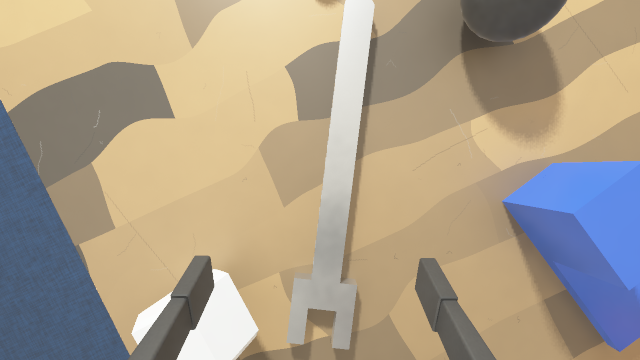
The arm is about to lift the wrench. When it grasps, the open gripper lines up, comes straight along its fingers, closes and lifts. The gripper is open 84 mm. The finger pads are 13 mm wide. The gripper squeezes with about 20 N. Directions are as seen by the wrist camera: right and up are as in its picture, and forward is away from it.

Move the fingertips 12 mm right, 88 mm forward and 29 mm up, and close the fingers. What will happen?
It's held firmly, and lifts cleanly.
